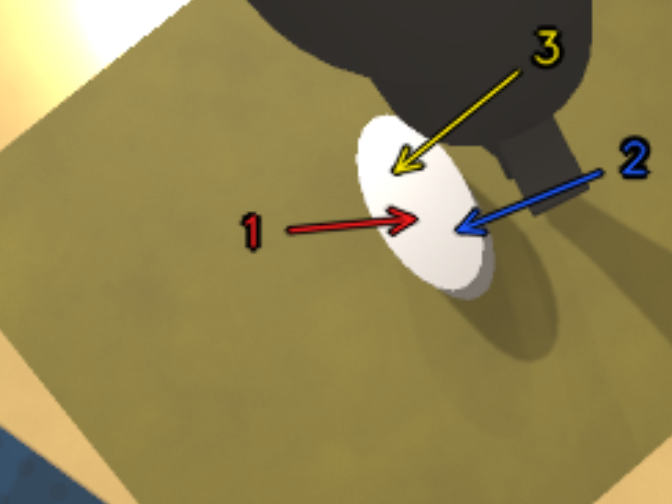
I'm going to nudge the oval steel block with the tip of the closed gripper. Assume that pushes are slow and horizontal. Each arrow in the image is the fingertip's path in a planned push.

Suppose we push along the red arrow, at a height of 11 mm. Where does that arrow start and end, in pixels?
From (289, 230) to (413, 219)

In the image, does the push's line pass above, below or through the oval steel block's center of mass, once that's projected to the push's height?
Through it

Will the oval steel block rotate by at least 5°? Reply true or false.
false
